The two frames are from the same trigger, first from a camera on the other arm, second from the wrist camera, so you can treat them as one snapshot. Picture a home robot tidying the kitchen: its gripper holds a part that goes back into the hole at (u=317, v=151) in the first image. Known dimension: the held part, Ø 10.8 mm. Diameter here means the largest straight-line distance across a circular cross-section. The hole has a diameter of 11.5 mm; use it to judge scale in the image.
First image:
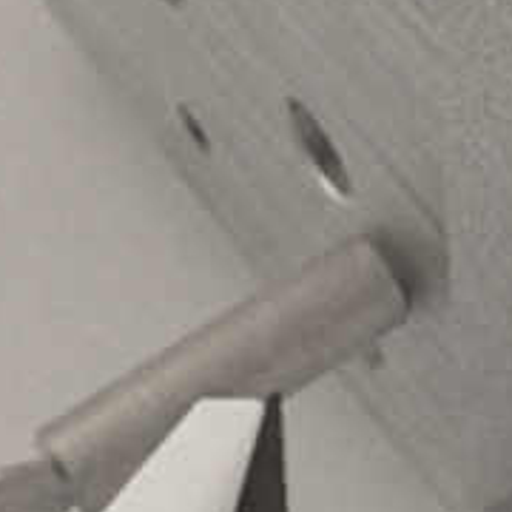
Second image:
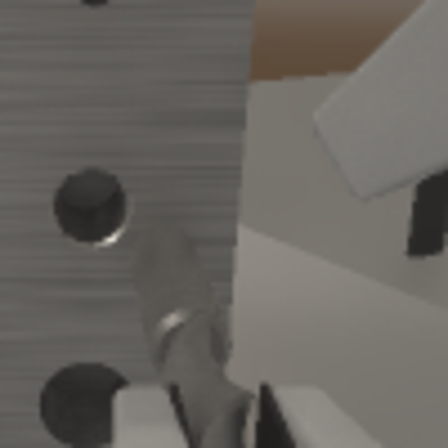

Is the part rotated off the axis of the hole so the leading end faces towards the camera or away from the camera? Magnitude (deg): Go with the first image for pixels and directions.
Towards, 0.4°
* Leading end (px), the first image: (386, 271)
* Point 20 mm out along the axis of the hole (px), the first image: (147, 254)
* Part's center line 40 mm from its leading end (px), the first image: (49, 487)
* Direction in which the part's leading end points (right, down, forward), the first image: [0.80, -0.55, 0.22]
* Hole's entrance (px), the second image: (90, 208)
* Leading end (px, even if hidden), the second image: (162, 257)
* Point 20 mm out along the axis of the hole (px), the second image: (96, 246)
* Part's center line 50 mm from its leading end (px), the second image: (202, 386)
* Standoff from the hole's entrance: 0.02 cm
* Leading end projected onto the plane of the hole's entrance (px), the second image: (162, 256)
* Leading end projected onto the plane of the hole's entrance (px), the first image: (387, 270)

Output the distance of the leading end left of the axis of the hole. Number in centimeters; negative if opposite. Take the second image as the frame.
-0.91

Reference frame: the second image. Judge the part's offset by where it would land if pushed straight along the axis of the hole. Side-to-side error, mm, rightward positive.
9.1 mm
